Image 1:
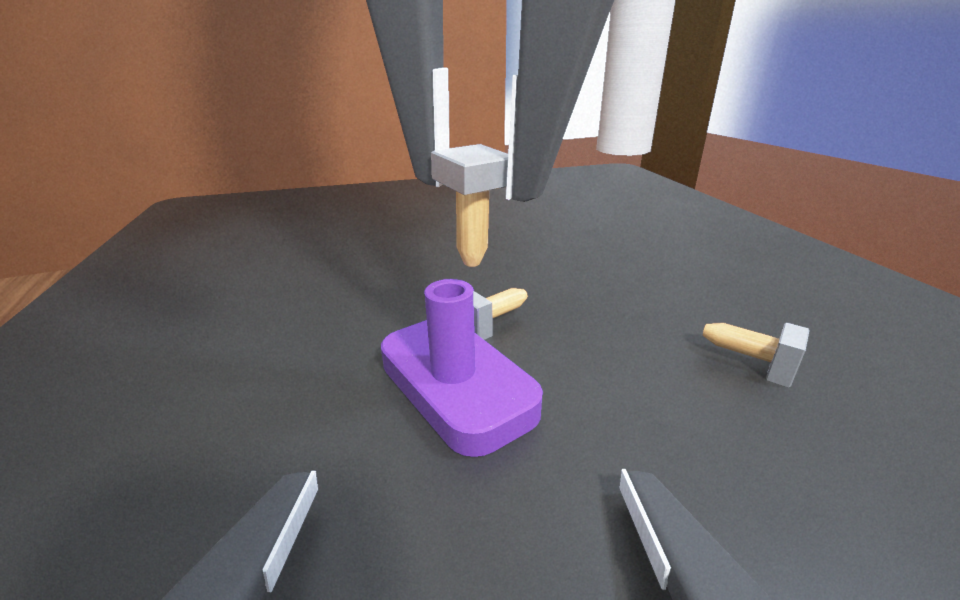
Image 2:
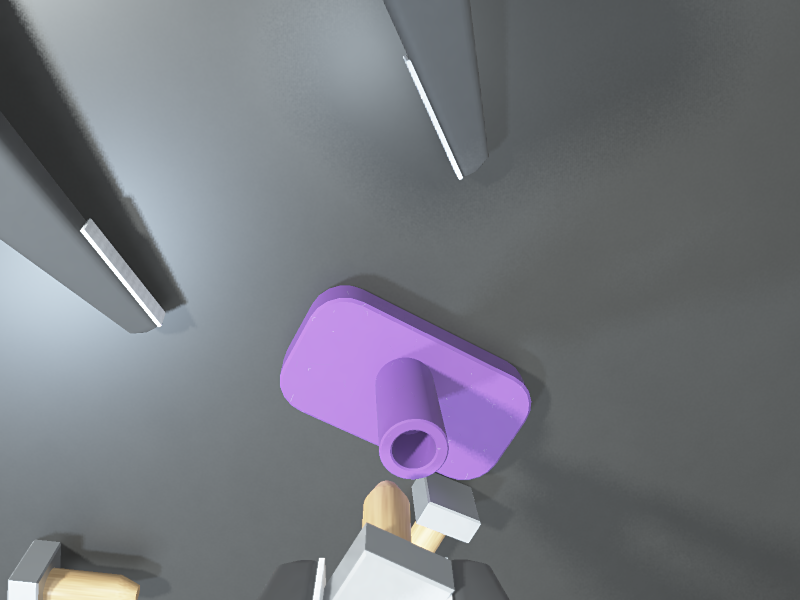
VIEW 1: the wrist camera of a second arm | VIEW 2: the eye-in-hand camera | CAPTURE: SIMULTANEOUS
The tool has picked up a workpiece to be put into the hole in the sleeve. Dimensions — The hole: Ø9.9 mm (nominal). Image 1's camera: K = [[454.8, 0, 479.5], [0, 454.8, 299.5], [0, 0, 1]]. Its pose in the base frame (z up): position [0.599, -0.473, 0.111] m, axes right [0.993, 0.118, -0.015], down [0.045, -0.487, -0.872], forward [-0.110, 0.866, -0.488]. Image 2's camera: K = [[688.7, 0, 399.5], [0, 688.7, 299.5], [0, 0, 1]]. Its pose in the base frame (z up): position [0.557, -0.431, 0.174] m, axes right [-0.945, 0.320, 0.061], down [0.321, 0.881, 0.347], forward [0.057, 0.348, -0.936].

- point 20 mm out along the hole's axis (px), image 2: (422, 507)

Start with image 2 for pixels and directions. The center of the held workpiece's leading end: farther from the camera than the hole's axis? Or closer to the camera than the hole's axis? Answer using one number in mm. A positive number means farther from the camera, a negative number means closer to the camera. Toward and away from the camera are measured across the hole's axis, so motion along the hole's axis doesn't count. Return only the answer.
3

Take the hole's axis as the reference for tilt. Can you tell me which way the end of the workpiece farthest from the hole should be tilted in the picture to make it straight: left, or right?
Right
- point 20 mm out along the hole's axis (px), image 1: (445, 229)
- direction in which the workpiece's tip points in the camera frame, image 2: [-0.01, -0.33, 0.95]
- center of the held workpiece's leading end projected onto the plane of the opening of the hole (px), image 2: (385, 466)
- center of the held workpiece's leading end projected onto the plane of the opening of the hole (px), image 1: (472, 288)
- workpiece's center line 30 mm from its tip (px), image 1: (473, 165)
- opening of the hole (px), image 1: (448, 289)
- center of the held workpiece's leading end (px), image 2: (387, 490)
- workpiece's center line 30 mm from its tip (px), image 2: (385, 594)

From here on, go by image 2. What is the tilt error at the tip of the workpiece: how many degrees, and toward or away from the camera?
1.5° away from the camera

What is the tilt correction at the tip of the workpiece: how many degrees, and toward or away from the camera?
1.5° toward the camera
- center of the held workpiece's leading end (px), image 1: (471, 262)
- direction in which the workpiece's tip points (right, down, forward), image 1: [-0.02, 0.85, 0.52]
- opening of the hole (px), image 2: (414, 450)

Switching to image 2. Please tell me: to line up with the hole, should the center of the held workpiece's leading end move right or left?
right

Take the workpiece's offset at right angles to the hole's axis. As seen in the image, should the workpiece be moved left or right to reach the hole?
Right

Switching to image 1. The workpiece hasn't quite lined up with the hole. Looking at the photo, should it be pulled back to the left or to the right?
It should be pulled back to the left.

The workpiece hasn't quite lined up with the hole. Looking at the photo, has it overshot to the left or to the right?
It has overshot to the right.
